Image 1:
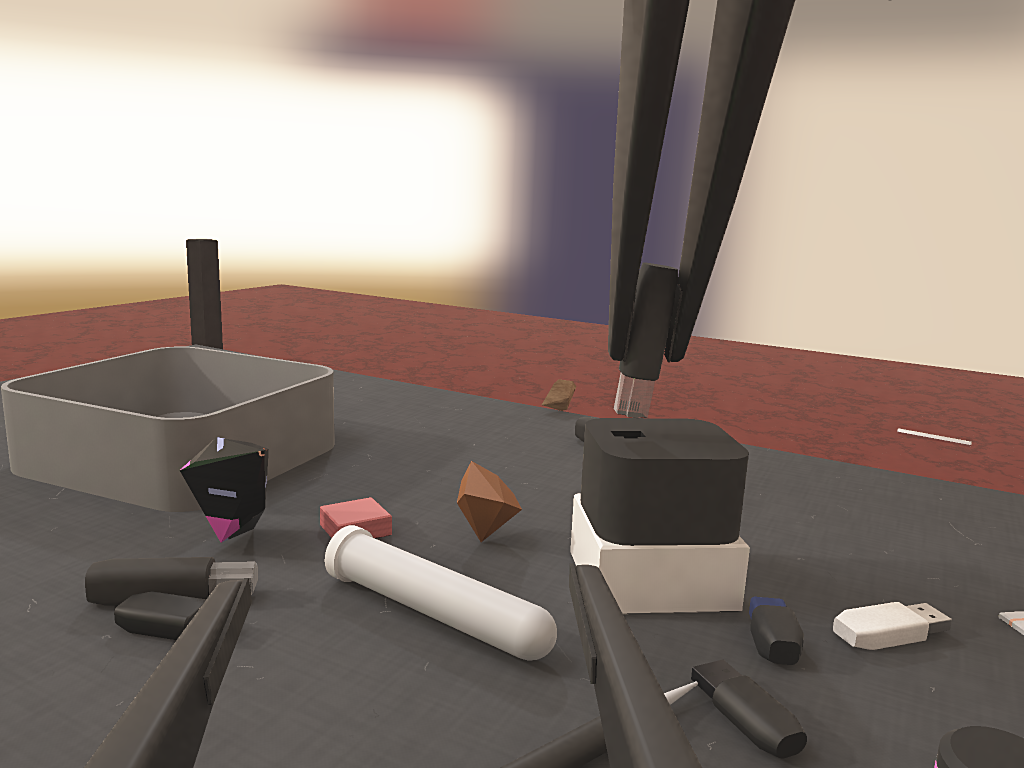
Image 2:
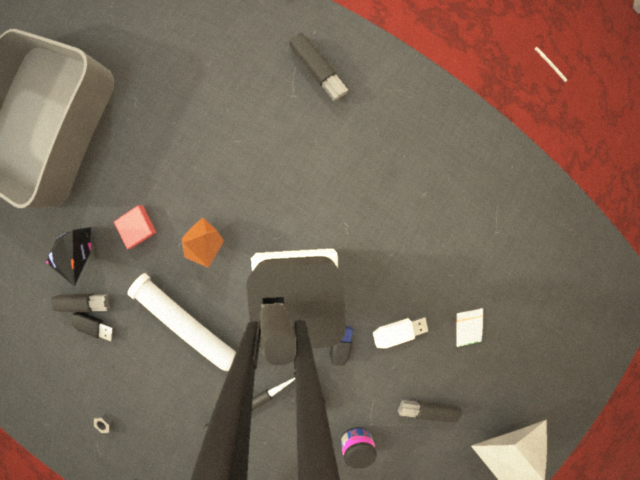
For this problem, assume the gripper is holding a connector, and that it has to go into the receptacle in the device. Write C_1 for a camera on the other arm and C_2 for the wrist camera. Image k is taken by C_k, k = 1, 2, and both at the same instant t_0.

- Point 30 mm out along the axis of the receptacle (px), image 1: [634, 356]

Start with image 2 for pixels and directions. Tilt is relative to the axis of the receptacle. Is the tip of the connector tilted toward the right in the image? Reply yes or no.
no

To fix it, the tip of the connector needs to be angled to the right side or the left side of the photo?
It needs to be angled to the right side.
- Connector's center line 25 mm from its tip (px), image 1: [643, 348]
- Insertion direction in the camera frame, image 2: [-0.06, -0.09, 0.99]
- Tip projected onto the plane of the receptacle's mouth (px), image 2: [273, 305]

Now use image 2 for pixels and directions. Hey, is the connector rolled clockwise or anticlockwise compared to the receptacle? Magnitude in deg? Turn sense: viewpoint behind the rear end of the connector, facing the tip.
2° clockwise

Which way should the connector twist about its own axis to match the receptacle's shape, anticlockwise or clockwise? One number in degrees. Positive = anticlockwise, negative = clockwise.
2
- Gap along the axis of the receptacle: 8.2 mm
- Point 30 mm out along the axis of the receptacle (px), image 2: [269, 320]
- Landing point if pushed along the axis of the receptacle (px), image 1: [628, 434]
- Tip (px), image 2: [272, 309]
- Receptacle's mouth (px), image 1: [628, 433]
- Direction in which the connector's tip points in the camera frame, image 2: [-0.18, -0.09, 0.98]
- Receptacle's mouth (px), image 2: [273, 303]
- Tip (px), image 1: [630, 413]
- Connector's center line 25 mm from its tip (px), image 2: [275, 324]

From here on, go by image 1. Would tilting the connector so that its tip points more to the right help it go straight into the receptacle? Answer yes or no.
yes

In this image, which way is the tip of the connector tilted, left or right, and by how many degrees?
Left, 7 degrees
